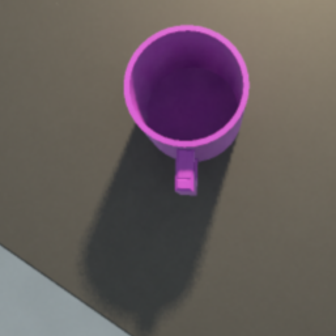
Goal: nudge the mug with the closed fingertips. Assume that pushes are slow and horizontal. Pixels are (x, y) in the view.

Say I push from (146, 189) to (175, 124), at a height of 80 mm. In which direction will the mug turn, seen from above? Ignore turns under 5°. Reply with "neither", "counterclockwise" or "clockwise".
neither
